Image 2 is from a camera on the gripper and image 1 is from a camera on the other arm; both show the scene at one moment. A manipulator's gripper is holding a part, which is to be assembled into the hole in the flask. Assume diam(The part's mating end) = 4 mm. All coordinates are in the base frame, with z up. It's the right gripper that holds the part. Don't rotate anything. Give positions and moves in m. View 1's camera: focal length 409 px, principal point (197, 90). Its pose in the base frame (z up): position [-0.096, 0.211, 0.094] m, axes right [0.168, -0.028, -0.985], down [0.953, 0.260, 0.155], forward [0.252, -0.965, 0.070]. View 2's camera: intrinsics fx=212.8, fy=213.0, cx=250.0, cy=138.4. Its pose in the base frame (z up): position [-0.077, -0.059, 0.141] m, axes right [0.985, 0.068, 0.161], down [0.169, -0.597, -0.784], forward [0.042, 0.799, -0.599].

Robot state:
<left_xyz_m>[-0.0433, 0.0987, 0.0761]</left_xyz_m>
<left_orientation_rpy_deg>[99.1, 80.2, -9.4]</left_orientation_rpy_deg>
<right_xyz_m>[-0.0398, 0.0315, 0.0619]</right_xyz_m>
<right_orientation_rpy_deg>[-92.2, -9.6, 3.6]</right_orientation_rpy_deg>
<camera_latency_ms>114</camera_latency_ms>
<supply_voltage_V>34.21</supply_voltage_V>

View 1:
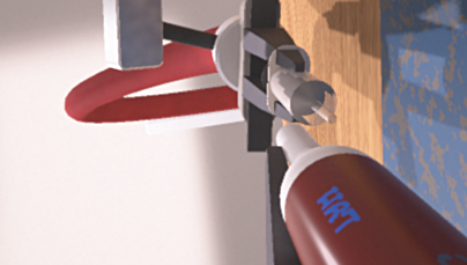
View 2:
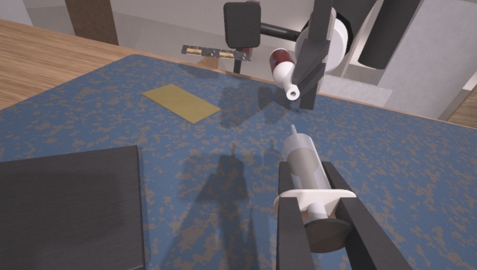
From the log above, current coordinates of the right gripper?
[-0.0398, 0.0315, 0.0619]
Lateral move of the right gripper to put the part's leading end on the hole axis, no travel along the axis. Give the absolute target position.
[-0.0414, 0.0321, 0.0797]
